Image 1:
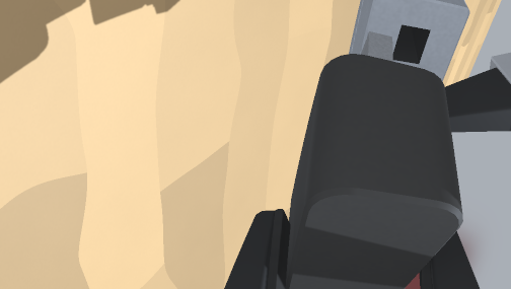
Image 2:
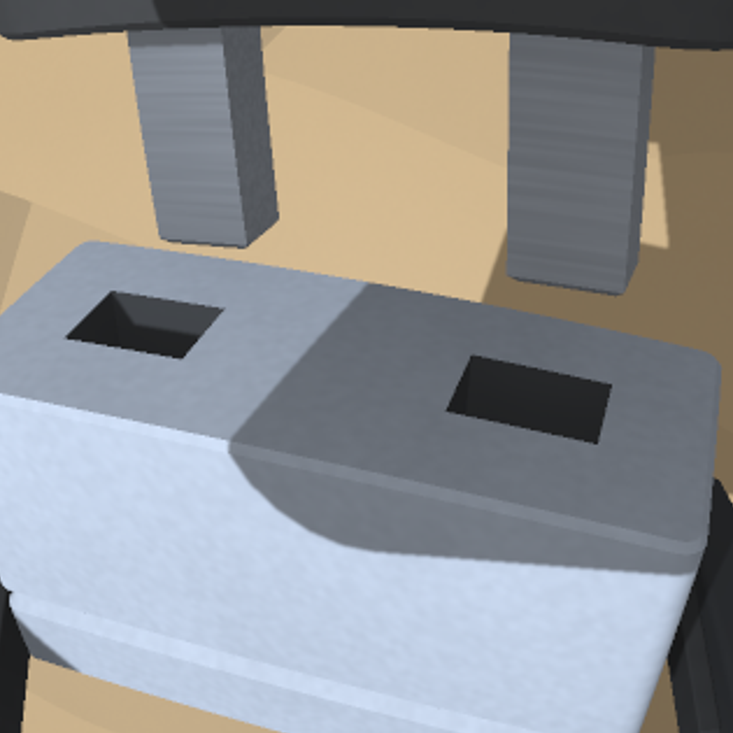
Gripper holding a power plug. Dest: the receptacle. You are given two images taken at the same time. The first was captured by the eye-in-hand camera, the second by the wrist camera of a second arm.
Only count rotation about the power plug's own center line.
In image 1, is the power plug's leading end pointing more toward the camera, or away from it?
Away
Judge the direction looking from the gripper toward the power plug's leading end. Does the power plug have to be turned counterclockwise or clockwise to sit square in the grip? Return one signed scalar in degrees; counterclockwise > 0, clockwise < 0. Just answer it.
19
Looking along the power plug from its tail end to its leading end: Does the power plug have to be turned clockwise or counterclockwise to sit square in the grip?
Counterclockwise
